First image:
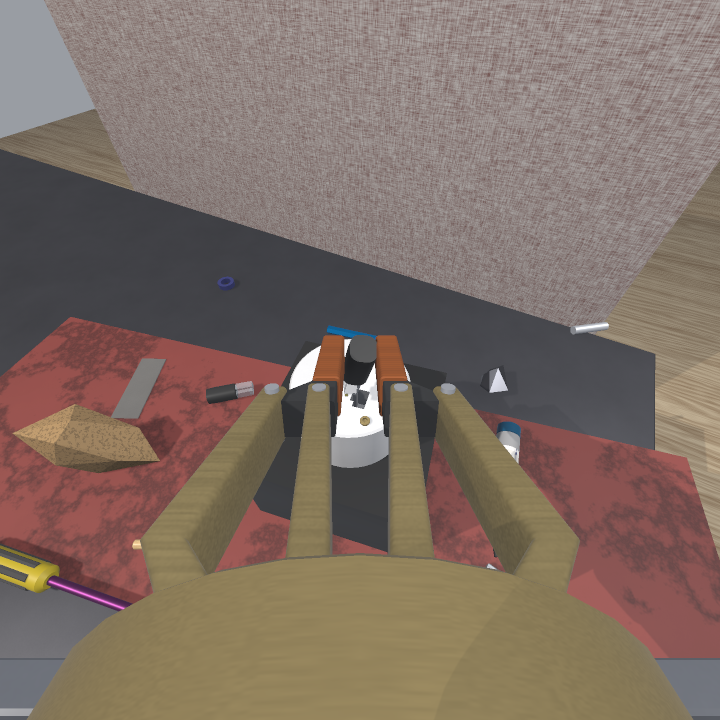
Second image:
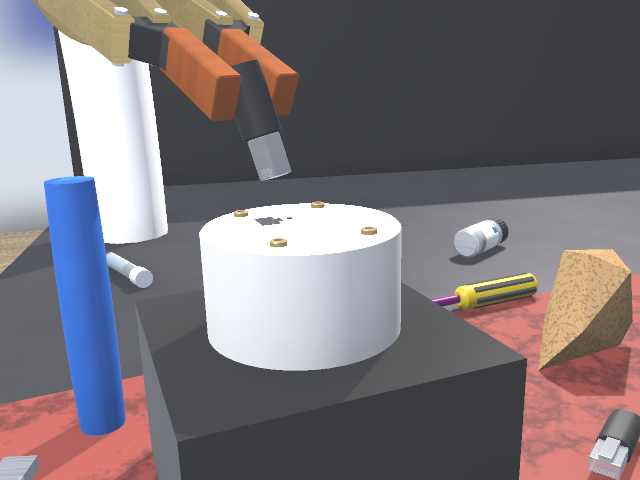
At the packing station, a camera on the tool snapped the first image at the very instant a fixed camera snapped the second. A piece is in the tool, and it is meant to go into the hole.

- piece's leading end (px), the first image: [350, 384]
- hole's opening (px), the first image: [360, 398]
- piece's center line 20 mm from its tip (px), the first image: [356, 368]
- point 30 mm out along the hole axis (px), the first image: [361, 364]
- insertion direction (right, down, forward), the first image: [0.00, 0.64, 0.76]
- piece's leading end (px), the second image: [276, 176]
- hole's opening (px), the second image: [267, 221]
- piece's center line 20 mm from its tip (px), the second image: [258, 122]
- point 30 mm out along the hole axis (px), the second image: [262, 137]
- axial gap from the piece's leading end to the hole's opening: 15.3 mm
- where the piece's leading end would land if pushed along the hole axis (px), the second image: [278, 218]
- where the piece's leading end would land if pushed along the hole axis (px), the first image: [351, 400]

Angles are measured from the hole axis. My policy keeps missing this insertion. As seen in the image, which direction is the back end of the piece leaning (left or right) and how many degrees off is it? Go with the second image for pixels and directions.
Left, 15 degrees

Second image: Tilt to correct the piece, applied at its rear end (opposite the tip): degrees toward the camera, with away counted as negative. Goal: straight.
6°

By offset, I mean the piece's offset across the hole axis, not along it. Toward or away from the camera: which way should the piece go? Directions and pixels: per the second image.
Toward the camera

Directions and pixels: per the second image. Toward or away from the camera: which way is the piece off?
Away from the camera

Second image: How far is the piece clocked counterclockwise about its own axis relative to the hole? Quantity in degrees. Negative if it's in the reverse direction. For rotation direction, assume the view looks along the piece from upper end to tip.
17
